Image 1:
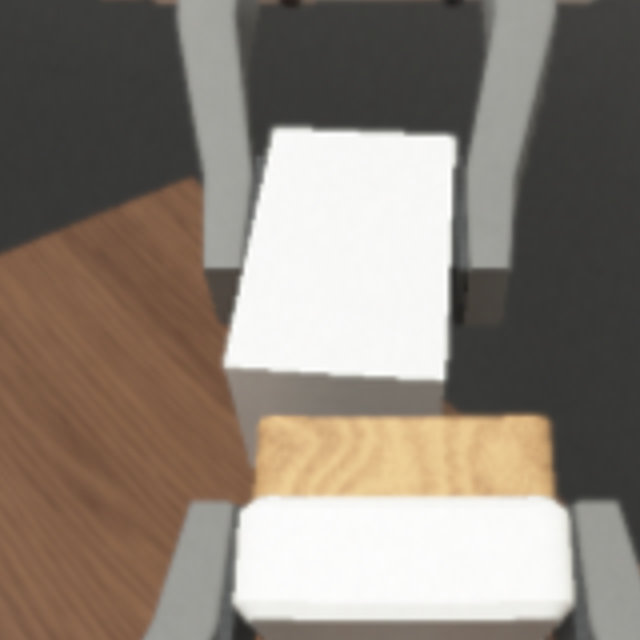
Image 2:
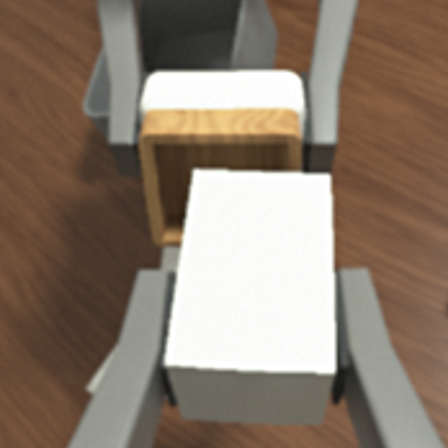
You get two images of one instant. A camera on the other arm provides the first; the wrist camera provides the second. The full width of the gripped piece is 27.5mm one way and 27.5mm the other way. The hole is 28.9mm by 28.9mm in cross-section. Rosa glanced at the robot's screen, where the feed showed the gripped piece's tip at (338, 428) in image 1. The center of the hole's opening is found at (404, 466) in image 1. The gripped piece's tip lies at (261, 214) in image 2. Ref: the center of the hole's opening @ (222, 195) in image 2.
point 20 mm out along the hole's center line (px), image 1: (404, 333)
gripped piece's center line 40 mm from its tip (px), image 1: (364, 210)
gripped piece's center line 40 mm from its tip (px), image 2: (251, 383)
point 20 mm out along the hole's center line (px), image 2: (219, 261)
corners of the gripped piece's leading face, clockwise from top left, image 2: (194, 170), (329, 175), (320, 251), (203, 247)
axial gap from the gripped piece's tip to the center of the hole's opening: 5.7 mm
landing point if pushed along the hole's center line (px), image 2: (261, 196)
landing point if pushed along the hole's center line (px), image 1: (337, 467)
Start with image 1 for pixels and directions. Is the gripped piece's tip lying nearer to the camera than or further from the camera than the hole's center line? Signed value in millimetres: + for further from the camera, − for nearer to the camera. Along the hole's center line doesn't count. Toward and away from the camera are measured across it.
0.8
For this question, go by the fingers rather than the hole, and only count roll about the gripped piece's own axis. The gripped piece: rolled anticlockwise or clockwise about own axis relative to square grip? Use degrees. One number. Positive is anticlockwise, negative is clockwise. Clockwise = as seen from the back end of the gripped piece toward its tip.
0.3
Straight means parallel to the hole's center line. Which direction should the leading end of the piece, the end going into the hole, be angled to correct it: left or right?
right
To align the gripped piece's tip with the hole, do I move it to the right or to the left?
right
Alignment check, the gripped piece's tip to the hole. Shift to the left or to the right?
right
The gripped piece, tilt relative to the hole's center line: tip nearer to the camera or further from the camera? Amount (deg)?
nearer, 8.1°
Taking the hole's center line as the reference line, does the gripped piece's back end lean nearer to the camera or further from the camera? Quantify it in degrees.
further, 8.1°
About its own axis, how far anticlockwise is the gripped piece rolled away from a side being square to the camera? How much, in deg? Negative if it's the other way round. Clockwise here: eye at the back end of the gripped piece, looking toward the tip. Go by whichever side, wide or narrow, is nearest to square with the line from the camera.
-6.1
